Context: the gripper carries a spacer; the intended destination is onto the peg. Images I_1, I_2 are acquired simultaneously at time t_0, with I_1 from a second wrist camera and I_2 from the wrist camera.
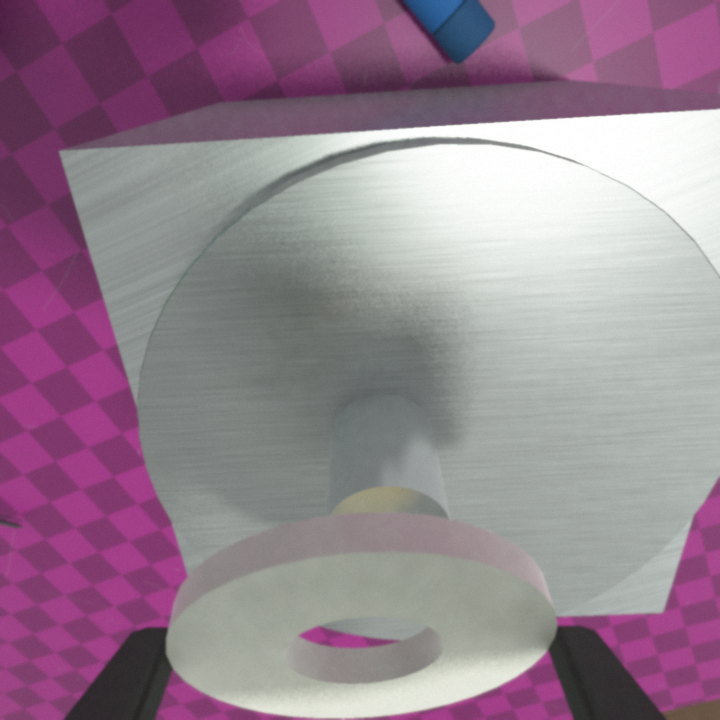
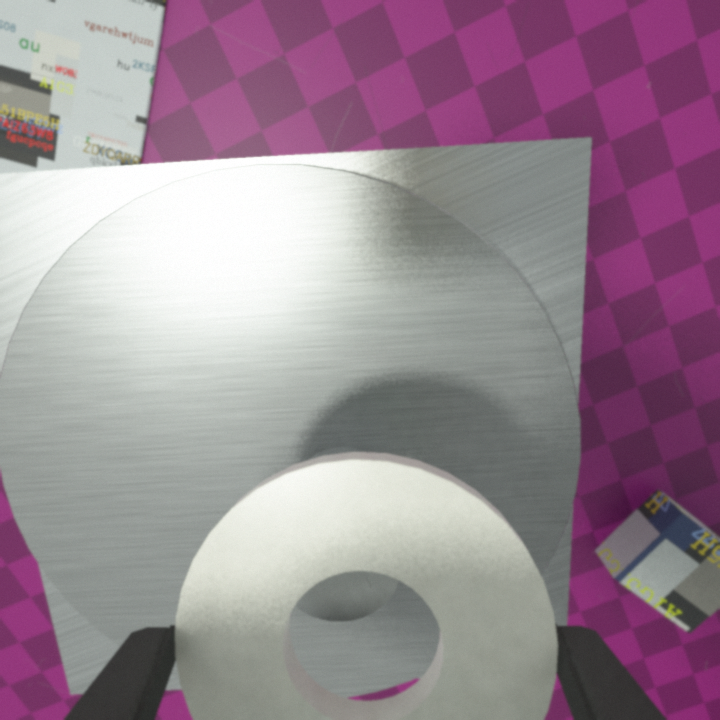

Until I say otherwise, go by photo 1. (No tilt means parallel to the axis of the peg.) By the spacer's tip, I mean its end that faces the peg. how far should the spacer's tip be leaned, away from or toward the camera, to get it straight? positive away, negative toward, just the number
+12°
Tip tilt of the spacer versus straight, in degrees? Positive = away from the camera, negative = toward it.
-12°
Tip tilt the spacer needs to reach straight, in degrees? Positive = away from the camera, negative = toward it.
+12°
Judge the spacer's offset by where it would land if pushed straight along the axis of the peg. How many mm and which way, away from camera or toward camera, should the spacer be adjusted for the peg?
0.7 mm toward the camera.
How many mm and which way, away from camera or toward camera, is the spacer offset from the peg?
0.7 mm away from the camera.
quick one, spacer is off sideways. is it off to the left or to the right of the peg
to the left
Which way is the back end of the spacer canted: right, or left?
It's canted right.
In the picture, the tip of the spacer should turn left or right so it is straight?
right
